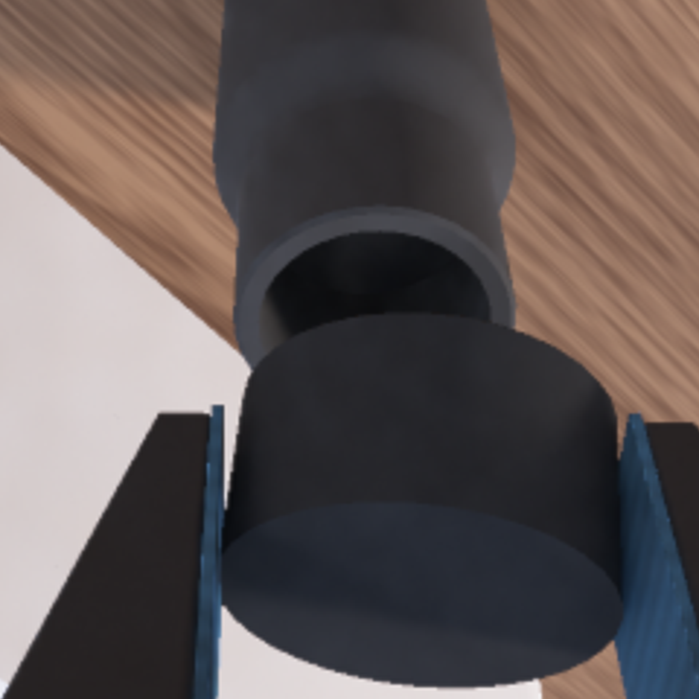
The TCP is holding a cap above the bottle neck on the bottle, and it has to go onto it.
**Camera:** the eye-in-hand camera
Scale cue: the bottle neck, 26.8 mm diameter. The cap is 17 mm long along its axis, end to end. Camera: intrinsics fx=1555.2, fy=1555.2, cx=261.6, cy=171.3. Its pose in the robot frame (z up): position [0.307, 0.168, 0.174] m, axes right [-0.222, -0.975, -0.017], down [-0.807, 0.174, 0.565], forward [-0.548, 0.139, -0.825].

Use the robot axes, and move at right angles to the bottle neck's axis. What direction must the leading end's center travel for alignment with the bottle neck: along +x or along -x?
-x
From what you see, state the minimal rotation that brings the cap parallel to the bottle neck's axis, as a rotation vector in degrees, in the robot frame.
[9, 13, 0]
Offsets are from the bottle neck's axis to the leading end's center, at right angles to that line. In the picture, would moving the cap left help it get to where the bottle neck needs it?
Yes
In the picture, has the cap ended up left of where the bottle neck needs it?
No
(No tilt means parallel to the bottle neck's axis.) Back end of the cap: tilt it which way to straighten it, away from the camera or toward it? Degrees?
Toward the camera, 14.1°
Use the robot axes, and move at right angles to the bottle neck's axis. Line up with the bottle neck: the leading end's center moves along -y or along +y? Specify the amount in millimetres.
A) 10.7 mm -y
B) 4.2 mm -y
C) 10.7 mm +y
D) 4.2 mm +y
D
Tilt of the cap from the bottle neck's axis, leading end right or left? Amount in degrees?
7.8° right
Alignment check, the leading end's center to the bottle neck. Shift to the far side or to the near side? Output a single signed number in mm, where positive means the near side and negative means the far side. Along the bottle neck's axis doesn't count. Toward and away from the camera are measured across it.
-2.2
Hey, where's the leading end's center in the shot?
[427, 420]
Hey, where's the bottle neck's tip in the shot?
[374, 324]
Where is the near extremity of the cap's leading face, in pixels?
[413, 310]
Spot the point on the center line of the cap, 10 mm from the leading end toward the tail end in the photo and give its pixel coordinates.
[420, 525]
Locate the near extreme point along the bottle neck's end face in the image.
[364, 214]
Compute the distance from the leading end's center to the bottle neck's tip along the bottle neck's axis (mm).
15.7
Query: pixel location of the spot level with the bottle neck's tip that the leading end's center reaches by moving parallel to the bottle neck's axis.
[415, 303]
